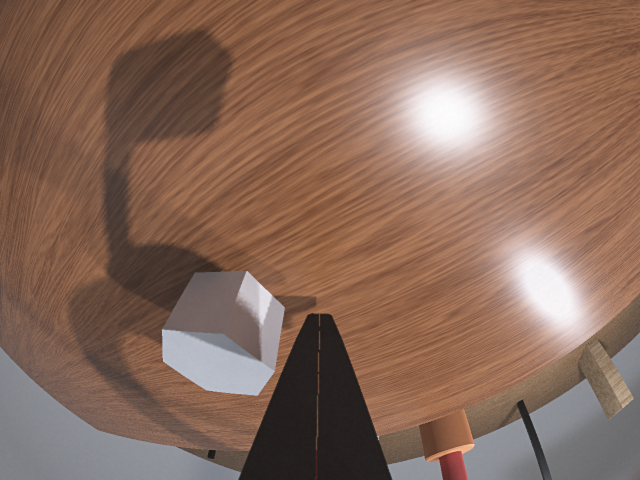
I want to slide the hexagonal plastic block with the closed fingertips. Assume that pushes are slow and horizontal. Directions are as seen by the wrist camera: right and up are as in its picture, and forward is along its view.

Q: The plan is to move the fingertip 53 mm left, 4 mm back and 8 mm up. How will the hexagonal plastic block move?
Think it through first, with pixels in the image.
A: The push goes from (319, 317) to (215, 299).
In the image, it goes mostly left.
The center of mass is at (223, 335). Projected to the push's height, it's at (227, 324).
The push's line passes above the center of mass.
Pushing left, above the center of mass, turns it counterclockwise.
Answer: It slides, and turns counterclockwise by about 35° (seen from above).
